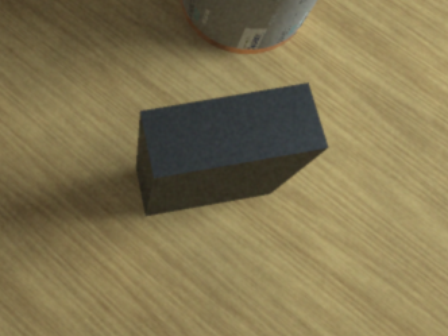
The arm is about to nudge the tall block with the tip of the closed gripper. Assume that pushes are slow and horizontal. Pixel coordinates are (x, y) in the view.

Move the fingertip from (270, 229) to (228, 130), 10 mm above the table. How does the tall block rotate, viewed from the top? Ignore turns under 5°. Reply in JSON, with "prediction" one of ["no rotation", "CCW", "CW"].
{"prediction": "CCW"}
